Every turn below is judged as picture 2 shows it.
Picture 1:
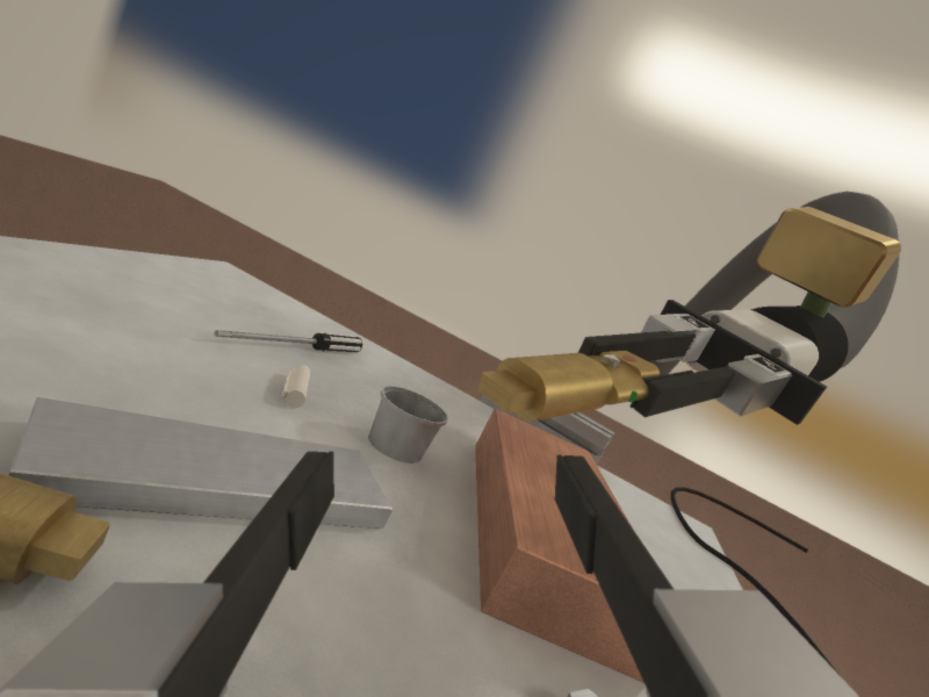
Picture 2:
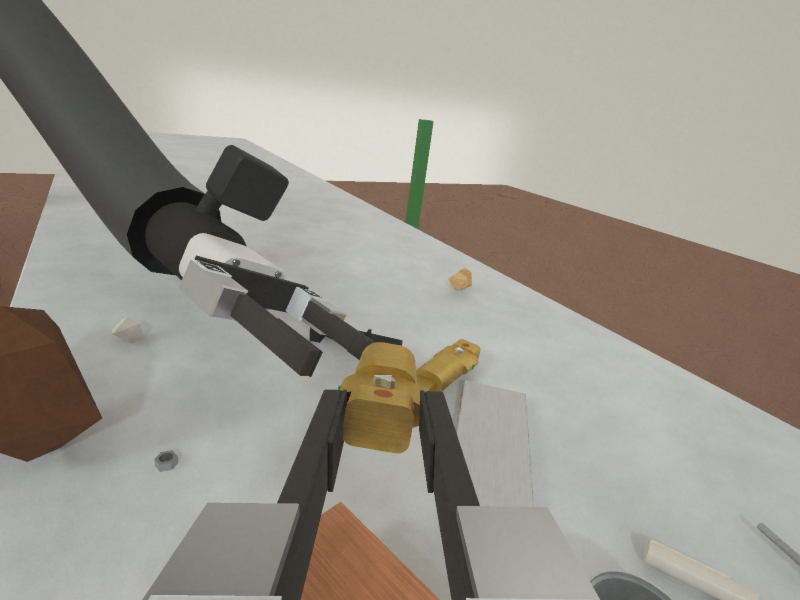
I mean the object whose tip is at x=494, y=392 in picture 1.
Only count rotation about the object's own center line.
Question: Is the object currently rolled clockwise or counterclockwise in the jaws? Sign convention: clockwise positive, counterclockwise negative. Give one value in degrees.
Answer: 8
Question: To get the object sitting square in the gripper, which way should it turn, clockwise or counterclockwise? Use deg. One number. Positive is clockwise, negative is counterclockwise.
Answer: -8
